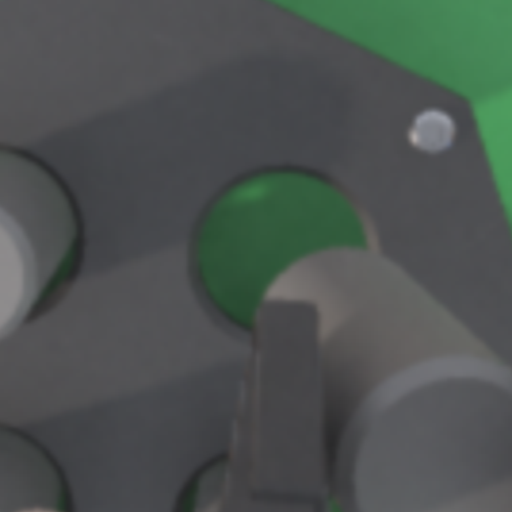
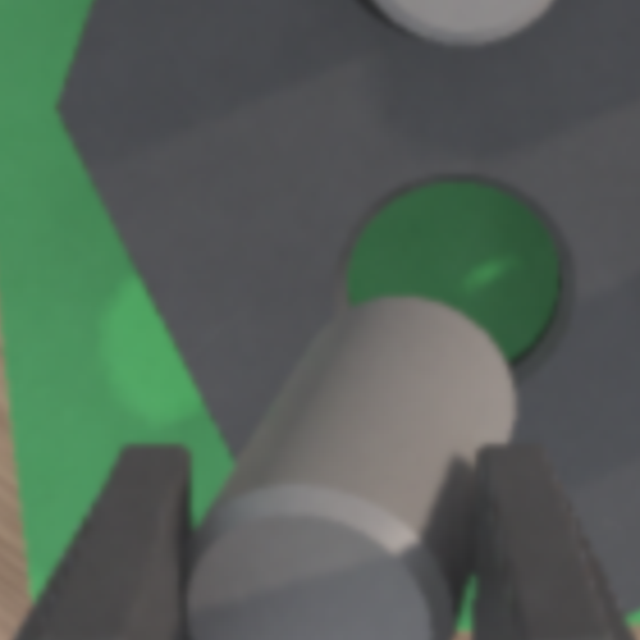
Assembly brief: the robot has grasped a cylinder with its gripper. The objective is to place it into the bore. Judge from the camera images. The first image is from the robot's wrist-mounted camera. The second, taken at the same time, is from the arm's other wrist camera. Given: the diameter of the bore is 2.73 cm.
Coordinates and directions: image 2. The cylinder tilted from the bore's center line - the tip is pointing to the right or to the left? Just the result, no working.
right

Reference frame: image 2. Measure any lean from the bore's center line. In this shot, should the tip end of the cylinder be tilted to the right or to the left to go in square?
It should be tilted to the left.

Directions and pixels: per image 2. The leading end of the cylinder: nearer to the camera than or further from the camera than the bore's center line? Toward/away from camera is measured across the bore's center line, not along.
nearer

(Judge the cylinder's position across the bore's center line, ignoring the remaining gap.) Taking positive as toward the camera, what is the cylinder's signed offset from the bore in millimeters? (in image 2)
+1 mm

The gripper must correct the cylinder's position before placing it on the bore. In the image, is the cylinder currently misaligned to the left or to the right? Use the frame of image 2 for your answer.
To the left

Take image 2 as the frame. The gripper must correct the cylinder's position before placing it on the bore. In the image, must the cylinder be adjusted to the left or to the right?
To the right

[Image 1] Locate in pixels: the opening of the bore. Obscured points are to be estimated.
[283, 259]

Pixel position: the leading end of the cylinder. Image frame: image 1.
[337, 327]

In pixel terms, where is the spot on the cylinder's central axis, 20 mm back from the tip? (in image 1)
[376, 376]

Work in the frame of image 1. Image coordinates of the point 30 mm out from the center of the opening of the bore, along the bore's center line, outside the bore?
[285, 312]

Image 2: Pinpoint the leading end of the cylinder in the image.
[407, 394]

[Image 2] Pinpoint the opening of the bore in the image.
[455, 290]

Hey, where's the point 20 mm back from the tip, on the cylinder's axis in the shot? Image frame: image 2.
[373, 474]

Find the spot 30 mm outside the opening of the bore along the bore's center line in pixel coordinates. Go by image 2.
[470, 379]

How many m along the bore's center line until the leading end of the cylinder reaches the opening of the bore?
0.035 m

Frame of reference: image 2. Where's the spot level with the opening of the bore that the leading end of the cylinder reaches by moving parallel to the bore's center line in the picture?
[400, 289]

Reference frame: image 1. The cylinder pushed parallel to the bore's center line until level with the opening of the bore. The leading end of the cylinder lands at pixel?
[326, 264]

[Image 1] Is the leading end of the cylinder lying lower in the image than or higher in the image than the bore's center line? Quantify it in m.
0.001 m lower
